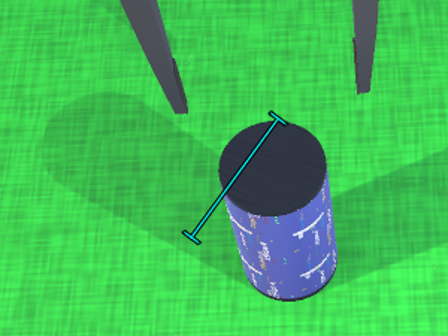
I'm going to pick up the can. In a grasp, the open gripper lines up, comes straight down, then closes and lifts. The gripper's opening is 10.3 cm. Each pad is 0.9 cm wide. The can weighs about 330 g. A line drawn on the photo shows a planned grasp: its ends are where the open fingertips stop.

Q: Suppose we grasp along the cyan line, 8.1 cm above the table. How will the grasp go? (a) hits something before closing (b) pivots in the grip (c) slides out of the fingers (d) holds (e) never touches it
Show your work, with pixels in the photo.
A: Open fingertips: [191, 237] and [278, 118]
Way in: clear.
The fingers overlap it by 4.1 cm from their tips.
They meet a corner or a slope.
That's too steep for friction to hold.
Answer: c
